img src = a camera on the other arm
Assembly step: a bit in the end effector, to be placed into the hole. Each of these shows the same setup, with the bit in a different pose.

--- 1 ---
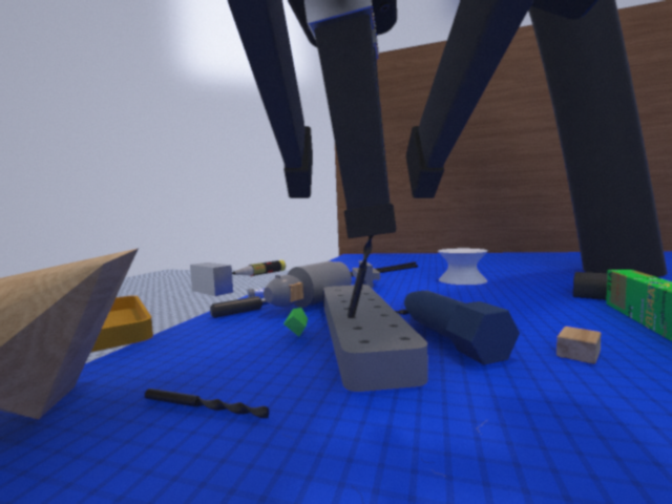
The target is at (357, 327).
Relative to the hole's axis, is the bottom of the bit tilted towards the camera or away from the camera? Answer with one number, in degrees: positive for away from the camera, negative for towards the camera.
+2

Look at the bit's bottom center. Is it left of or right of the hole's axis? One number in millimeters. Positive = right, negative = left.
-3.5
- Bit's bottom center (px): (350, 316)
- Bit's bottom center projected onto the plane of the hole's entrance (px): (351, 327)

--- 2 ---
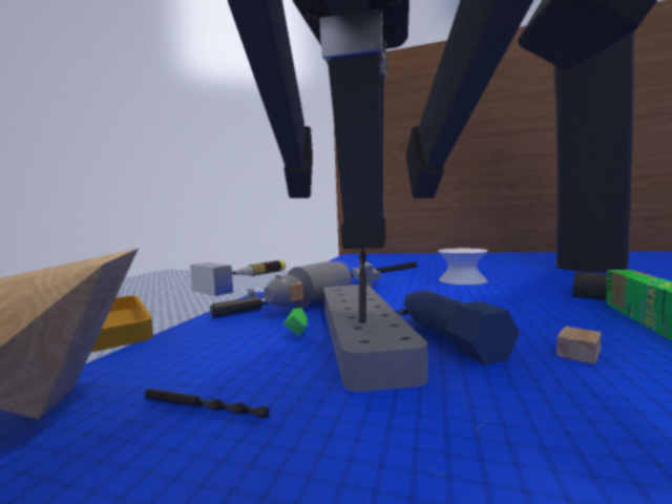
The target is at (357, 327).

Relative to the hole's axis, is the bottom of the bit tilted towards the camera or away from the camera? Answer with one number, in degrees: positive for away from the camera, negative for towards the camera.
-29

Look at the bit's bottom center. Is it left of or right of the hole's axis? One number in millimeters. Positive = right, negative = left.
+2.7
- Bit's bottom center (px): (362, 322)
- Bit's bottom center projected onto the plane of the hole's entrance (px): (362, 327)

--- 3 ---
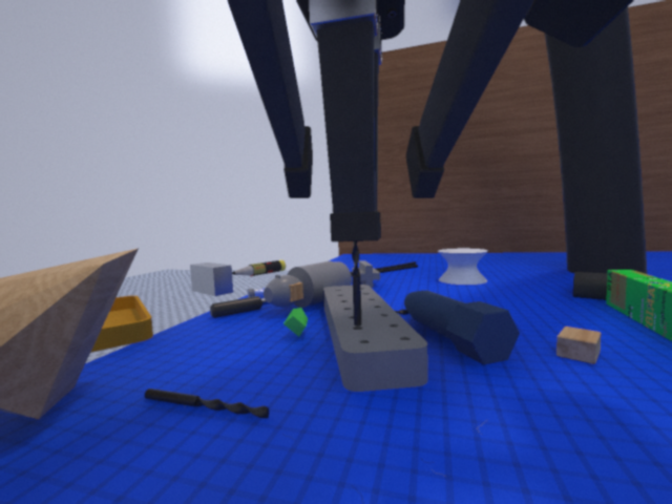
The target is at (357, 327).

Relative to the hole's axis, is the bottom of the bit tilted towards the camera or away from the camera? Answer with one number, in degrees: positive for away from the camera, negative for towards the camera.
0

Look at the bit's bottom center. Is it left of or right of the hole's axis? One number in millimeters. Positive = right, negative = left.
+0.1
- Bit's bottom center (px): (357, 325)
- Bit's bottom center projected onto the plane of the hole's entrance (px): (357, 328)

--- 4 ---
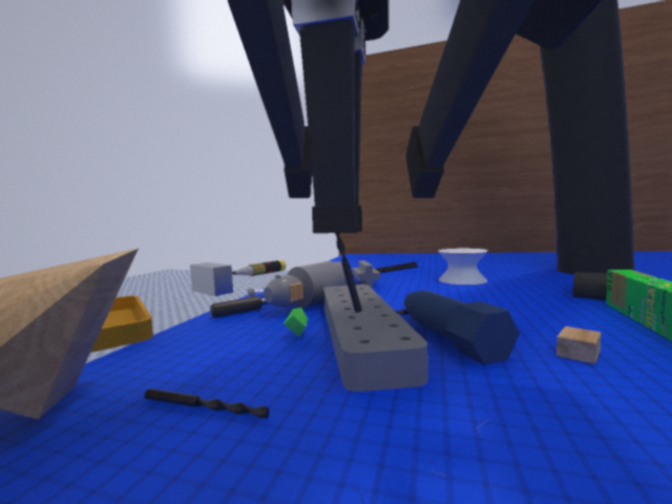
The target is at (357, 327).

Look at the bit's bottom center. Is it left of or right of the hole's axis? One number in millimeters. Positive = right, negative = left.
+0.8
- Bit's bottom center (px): (358, 311)
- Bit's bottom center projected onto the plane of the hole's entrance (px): (359, 323)

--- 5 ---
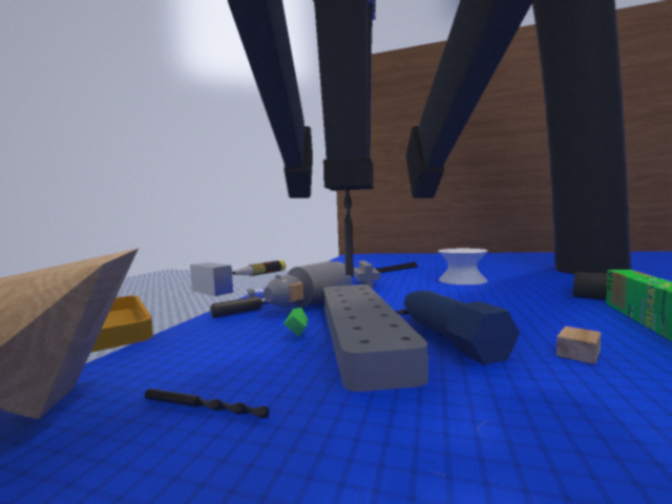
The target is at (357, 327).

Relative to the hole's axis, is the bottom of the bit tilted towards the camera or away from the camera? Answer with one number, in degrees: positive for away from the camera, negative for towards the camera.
-11

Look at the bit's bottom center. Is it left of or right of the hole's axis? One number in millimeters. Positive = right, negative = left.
-3.3
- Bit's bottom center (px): (349, 275)
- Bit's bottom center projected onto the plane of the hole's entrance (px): (351, 331)

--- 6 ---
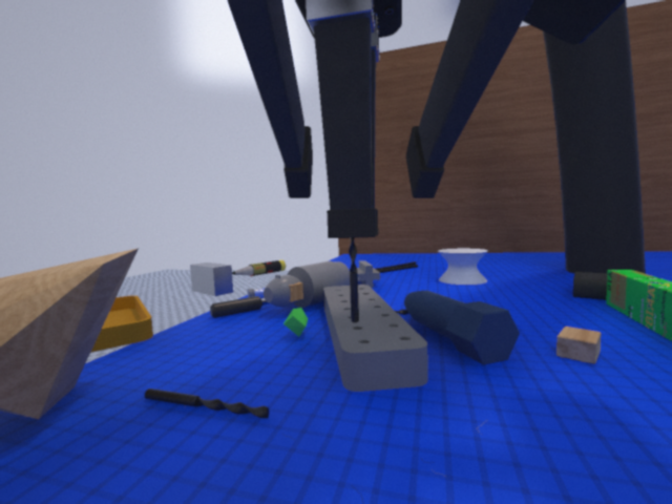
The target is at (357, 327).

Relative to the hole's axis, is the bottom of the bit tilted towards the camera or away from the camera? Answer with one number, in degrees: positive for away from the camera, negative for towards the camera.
0

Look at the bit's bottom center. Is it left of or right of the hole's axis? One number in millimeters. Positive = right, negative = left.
-1.2
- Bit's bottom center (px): (355, 321)
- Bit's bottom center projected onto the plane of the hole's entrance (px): (355, 327)

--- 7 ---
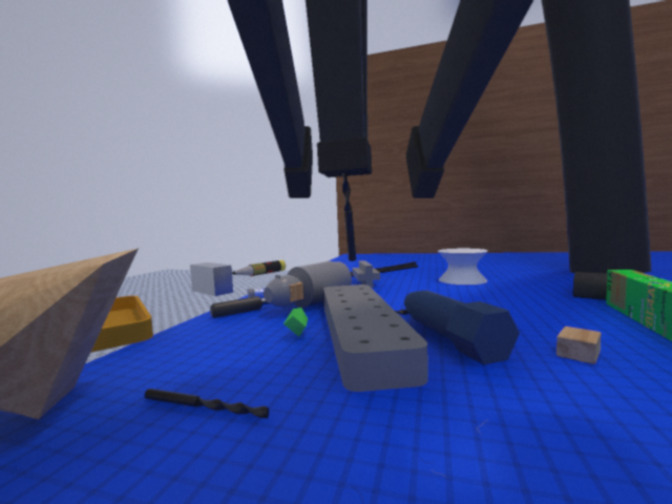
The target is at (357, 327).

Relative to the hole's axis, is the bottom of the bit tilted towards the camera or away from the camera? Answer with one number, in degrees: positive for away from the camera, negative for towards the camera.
+11

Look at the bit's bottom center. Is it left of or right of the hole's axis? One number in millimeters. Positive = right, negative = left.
-1.6
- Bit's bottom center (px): (352, 260)
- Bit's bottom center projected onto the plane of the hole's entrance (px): (354, 325)

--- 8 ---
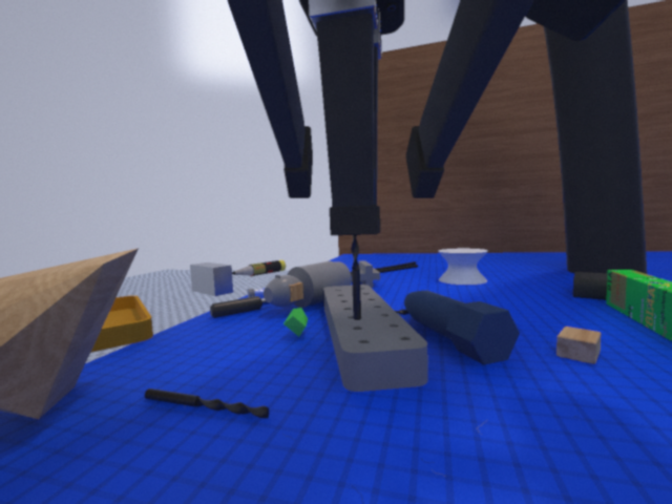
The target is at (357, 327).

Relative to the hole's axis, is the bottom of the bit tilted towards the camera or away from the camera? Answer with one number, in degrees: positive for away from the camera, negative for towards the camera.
0

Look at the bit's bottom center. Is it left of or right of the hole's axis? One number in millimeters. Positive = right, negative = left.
0.0
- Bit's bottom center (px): (357, 319)
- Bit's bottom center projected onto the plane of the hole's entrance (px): (357, 327)
